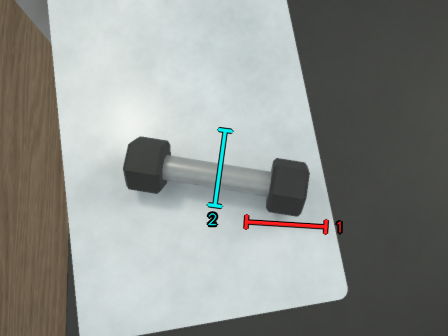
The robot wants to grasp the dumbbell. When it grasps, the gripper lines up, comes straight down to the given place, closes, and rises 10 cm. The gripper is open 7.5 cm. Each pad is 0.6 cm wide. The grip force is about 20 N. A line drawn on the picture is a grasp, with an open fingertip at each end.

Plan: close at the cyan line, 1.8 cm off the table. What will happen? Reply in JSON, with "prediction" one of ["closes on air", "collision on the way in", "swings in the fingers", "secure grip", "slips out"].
{"prediction": "secure grip"}
